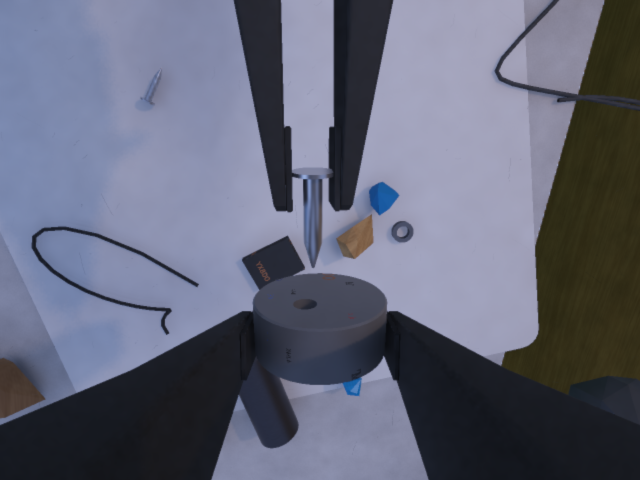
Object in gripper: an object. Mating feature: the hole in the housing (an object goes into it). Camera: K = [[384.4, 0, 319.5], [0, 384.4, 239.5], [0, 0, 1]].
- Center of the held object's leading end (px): [313, 267]
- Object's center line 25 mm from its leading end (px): [312, 176]
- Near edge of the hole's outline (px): [305, 309]
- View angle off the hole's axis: 64°
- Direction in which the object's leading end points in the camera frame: [0.00, 0.94, 0.35]
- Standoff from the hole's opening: 1.13 cm
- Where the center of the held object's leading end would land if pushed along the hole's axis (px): [313, 305]
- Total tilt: 4°
